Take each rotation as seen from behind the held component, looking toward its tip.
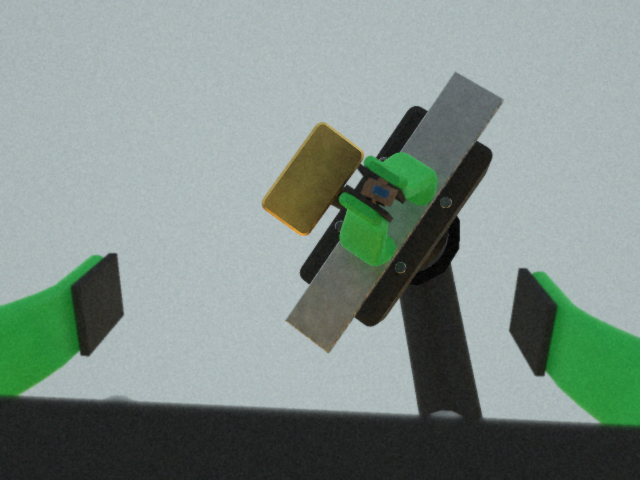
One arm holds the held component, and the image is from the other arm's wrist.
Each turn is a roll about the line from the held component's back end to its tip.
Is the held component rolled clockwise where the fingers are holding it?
Yes
